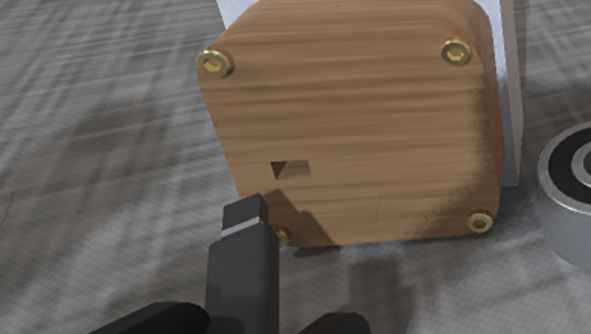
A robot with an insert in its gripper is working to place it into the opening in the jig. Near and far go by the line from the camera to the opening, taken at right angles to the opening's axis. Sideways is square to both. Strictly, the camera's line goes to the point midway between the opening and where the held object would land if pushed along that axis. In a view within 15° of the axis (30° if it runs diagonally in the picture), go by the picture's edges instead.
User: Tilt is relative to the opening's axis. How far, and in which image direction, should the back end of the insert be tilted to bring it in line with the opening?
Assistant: 19° to the left

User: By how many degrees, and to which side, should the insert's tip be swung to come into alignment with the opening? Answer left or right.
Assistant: 19 degrees, right

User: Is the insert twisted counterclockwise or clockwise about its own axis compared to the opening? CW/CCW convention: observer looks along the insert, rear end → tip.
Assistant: Counterclockwise

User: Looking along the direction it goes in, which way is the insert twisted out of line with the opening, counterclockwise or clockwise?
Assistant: It's twisted 9° counterclockwise out of line.

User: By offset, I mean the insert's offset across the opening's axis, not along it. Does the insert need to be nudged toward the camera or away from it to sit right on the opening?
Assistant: Toward it

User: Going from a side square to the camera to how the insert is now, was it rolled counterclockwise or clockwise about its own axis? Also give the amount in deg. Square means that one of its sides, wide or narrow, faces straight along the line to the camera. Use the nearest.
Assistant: Counterclockwise, 24°
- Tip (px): (246, 205)
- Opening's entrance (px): (291, 170)
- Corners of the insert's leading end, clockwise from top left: (223, 205), (259, 191), (268, 204), (233, 218)
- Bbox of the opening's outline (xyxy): [270, 159, 312, 180]
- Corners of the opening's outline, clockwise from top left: (270, 162), (307, 159), (312, 177), (276, 180)
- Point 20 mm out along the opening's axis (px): (257, 231)
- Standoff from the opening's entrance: 9.8 mm
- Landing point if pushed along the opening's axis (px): (263, 176)
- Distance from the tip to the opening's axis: 6.9 mm
